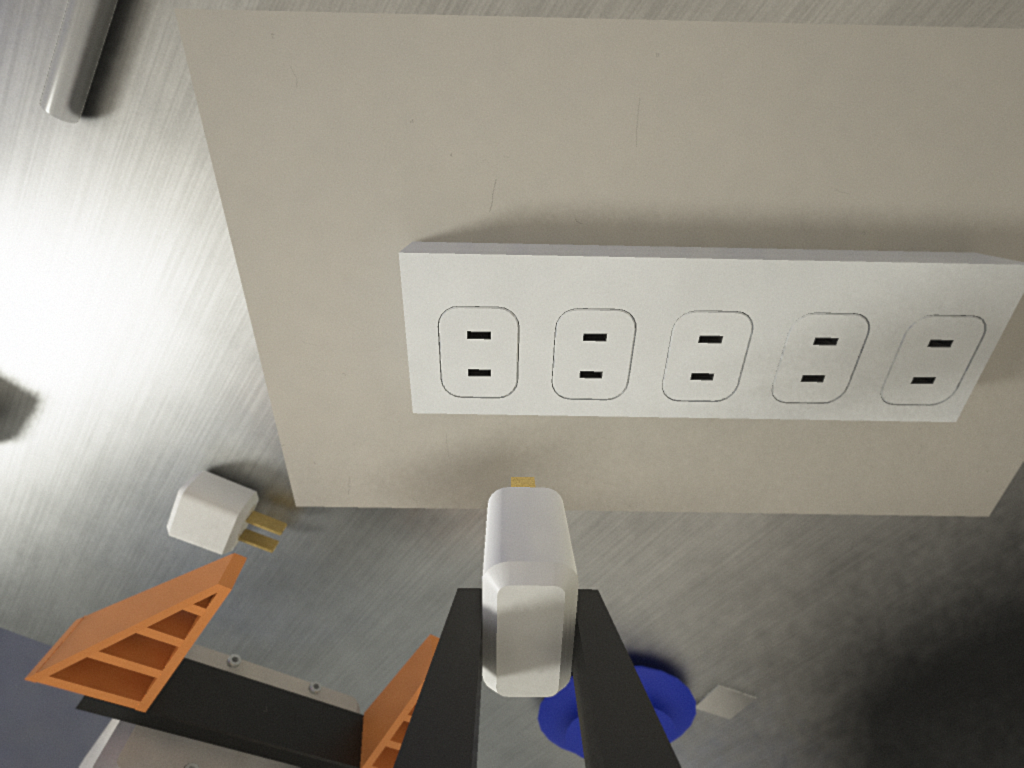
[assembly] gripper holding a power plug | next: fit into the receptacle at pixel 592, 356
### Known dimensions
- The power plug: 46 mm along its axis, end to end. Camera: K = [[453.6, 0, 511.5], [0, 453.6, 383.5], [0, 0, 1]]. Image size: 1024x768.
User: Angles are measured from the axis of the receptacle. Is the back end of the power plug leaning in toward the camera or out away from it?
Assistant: toward
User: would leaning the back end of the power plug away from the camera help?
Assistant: yes
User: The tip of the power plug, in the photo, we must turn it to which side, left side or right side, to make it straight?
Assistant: right
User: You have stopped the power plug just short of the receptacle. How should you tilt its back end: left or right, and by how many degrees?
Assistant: Left, 2°
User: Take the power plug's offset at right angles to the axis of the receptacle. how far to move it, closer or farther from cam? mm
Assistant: closer, 23 mm
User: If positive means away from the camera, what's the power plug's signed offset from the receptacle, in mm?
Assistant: +23 mm
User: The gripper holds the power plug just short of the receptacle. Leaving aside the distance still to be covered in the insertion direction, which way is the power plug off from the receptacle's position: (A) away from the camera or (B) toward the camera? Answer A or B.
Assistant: A
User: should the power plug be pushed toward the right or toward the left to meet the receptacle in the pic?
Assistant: toward the right
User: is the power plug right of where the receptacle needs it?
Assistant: no
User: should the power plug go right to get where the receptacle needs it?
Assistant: yes
